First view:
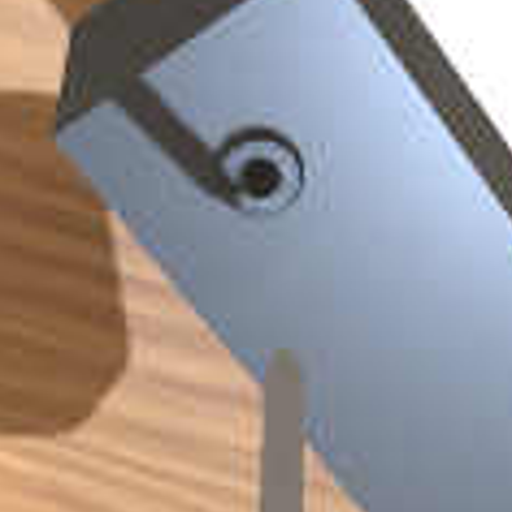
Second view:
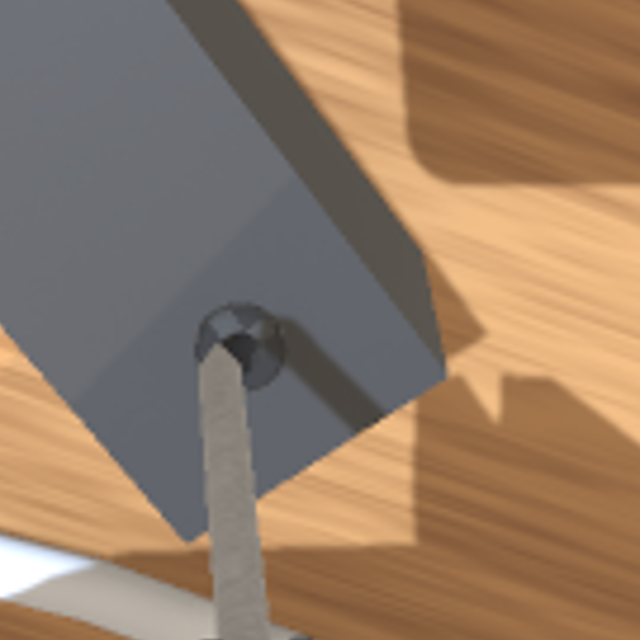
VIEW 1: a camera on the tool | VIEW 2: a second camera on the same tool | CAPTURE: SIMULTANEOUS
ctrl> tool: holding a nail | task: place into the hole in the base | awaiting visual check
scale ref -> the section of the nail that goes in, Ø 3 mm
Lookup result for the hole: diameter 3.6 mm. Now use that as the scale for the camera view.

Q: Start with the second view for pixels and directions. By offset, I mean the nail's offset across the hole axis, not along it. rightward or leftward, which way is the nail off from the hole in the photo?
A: leftward

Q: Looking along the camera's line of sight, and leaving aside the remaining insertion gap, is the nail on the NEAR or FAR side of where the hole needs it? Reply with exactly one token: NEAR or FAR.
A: NEAR

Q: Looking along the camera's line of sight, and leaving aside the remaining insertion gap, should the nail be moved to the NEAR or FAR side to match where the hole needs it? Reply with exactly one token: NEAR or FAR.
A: FAR

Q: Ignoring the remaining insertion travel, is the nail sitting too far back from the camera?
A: No.

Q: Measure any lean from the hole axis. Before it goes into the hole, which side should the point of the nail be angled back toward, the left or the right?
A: It should be angled back toward the right.

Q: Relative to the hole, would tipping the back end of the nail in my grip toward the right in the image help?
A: No
